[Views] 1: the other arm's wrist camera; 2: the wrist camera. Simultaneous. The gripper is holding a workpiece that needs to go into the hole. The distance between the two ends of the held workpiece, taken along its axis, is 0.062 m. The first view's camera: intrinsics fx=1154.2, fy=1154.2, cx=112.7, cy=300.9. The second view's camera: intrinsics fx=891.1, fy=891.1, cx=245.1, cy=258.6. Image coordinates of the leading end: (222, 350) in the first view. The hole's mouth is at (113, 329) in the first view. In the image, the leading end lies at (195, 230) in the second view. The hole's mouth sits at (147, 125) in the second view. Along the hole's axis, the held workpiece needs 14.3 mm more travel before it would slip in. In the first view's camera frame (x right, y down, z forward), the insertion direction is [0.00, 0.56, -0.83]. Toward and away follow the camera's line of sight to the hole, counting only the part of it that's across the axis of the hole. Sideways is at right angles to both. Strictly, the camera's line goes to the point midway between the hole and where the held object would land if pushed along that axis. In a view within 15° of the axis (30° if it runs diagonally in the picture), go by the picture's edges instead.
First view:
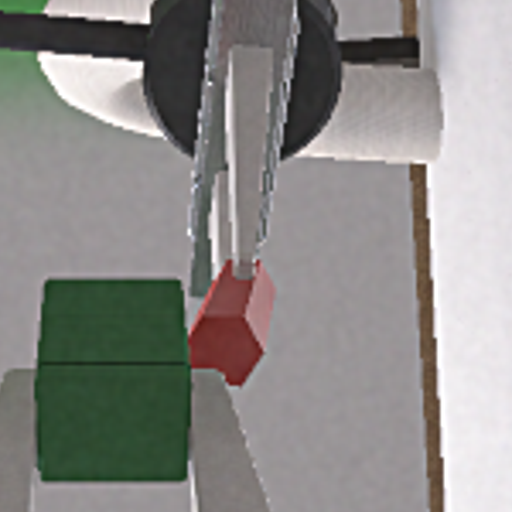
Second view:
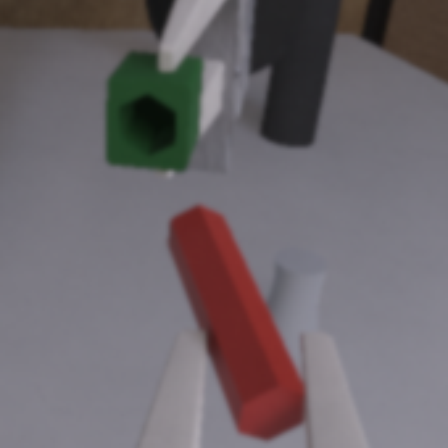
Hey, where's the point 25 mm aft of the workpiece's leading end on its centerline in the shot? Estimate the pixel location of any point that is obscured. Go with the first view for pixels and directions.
(232, 321)
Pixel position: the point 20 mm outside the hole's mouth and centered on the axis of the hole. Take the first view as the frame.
(113, 267)
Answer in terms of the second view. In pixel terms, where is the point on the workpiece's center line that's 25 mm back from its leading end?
(222, 293)
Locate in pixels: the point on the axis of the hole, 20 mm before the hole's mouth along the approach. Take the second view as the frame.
(132, 153)
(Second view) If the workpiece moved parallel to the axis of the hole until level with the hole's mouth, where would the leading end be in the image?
(202, 207)
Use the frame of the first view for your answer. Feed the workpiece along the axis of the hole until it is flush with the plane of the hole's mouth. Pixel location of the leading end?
(228, 398)
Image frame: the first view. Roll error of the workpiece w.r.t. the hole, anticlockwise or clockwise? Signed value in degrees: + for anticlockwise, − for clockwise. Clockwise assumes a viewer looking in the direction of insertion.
-2
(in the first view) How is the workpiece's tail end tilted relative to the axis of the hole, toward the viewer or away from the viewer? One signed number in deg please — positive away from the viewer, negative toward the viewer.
+23
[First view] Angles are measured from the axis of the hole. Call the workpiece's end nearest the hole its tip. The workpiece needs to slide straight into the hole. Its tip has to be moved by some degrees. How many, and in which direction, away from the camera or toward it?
23 degrees, away from the camera.
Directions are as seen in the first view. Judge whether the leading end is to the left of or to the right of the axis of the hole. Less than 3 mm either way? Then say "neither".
right
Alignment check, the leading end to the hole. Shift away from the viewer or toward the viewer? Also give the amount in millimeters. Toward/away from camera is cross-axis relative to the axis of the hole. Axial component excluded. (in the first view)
16.8 mm toward
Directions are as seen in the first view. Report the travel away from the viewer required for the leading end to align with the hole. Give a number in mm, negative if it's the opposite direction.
-16.8
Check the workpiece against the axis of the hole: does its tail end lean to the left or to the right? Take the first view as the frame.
right
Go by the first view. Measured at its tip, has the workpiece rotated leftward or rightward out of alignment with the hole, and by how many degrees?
Leftward, 8°
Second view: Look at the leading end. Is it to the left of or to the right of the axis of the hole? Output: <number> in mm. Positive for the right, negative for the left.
+20.8
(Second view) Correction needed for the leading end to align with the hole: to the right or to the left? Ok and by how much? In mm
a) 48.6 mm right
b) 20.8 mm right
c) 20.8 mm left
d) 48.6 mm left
c
